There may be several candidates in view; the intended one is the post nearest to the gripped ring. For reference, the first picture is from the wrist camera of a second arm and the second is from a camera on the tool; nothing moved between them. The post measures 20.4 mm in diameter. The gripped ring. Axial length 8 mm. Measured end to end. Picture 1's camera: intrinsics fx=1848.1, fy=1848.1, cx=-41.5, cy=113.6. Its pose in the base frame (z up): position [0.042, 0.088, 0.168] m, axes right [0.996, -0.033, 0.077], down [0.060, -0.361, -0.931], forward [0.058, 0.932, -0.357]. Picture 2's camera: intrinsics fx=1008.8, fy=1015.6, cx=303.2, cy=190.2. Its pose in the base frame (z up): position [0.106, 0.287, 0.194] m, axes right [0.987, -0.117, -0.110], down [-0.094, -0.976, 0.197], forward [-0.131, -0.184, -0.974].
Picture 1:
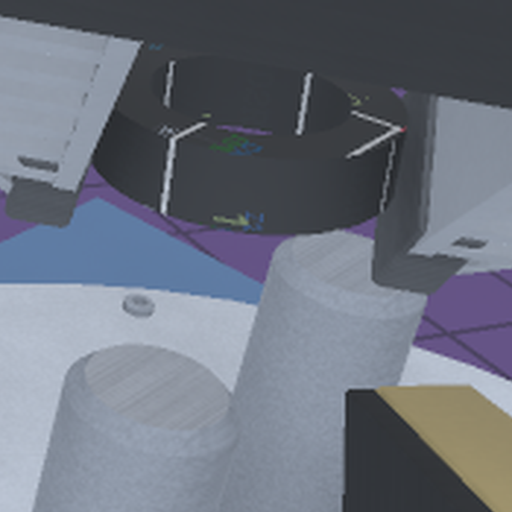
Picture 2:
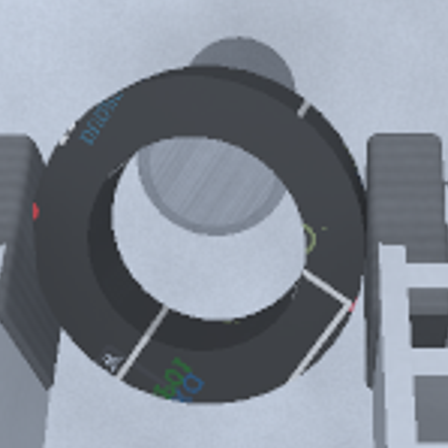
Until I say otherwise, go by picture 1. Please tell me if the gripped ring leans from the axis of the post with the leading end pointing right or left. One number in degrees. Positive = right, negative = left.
6
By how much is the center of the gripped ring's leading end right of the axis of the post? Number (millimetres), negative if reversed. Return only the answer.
2.2
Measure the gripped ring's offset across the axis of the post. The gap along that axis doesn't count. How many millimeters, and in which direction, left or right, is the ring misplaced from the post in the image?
2.2 mm, right
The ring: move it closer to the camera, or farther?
Closer
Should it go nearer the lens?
Yes
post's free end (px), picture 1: (157, 385)
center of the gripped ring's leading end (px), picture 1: (239, 166)
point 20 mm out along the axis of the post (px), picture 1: (199, 230)
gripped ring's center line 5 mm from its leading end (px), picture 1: (245, 122)
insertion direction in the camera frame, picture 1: [-0.18, 0.89, 0.43]
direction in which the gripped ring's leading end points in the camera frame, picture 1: [-0.08, 0.91, 0.40]
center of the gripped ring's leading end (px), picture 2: (212, 222)
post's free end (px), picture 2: (213, 165)
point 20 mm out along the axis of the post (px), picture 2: (197, 210)
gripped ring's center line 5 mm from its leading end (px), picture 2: (202, 236)
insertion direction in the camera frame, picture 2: [0.00, -0.27, 0.96]
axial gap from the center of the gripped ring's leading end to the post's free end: 27.8 mm
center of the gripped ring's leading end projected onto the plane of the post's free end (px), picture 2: (231, 157)
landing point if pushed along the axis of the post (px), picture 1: (178, 385)
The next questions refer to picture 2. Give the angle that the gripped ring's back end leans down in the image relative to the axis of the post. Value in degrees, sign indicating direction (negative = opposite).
-2
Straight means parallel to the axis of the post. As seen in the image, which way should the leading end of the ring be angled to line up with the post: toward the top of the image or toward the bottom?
top
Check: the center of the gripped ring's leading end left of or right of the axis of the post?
right
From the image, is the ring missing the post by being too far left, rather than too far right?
No
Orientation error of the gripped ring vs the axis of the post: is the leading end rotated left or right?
right
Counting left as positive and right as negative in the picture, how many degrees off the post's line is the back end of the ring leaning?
6°
